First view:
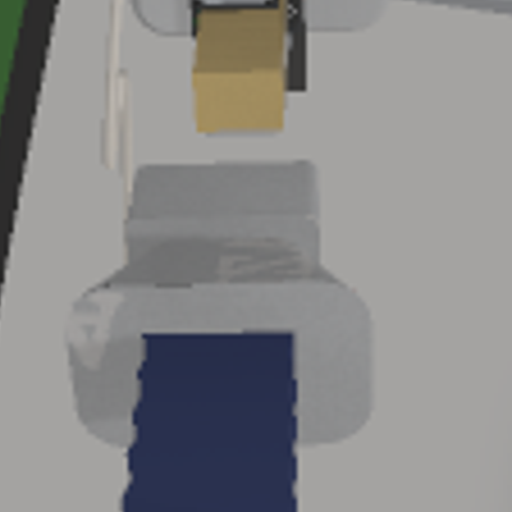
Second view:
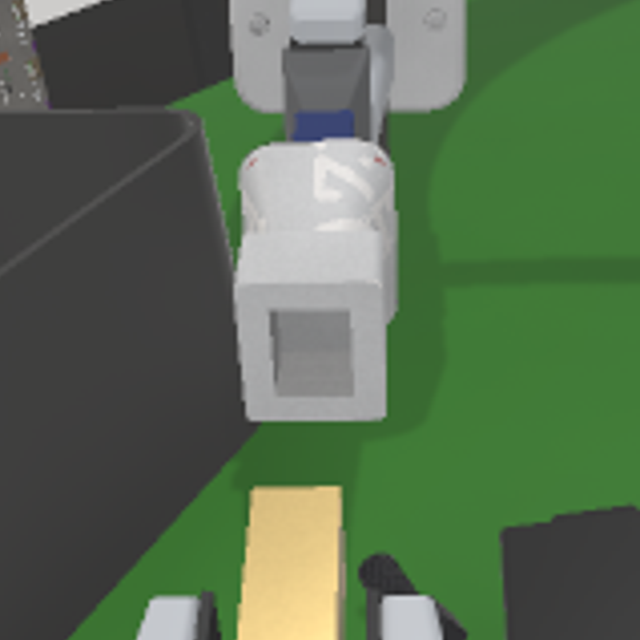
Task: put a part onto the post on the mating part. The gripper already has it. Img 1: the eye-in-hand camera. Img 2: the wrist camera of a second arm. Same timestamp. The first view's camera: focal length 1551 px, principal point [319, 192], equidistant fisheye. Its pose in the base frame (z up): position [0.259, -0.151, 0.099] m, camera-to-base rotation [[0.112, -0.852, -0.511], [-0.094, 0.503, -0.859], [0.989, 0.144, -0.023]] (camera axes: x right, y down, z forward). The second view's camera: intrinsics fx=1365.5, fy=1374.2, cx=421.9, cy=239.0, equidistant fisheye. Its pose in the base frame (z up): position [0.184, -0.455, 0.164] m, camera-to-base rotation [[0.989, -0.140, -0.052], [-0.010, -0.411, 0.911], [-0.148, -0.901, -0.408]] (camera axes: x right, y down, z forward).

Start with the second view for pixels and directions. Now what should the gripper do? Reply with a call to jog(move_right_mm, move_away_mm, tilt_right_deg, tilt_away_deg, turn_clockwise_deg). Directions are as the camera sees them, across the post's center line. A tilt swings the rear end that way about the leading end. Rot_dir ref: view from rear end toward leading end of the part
jog(0.0, 0.0, 0, 0, 0)
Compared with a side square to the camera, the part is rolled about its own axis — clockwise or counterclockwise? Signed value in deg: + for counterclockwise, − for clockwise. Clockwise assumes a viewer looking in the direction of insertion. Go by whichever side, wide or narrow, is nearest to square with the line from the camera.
-6
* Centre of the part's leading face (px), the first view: [229, 228]
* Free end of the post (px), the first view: [238, 101]
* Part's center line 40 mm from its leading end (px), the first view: [215, 446]
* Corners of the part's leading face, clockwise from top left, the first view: [133, 164], [317, 159], [321, 288], [146, 293]
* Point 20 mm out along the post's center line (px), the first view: [233, 175]
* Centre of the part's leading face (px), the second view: [312, 354]
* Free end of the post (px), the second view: [300, 531]
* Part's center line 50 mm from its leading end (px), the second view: [325, 168]
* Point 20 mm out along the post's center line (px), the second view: [308, 415]
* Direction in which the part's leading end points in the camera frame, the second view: [0.03, 0.51, -0.86]
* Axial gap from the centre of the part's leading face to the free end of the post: 32.4 mm
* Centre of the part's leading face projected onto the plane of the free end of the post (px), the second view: [300, 531]
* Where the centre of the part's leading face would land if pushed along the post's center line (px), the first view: [238, 101]
